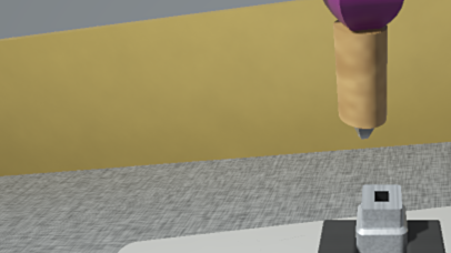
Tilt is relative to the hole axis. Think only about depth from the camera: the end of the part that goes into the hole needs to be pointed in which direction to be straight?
Toward the camera
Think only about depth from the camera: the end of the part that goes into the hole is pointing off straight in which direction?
Away from the camera
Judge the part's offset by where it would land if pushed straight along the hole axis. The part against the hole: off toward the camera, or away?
toward the camera
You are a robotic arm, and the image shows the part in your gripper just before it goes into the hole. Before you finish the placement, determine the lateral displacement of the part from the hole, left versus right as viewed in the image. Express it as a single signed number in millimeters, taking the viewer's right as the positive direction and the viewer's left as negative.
-4.1 mm
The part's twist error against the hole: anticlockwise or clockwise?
The twist error is anticlockwise.
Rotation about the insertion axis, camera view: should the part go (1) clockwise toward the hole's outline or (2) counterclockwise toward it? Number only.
1
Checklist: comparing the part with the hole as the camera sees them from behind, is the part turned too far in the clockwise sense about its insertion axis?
No
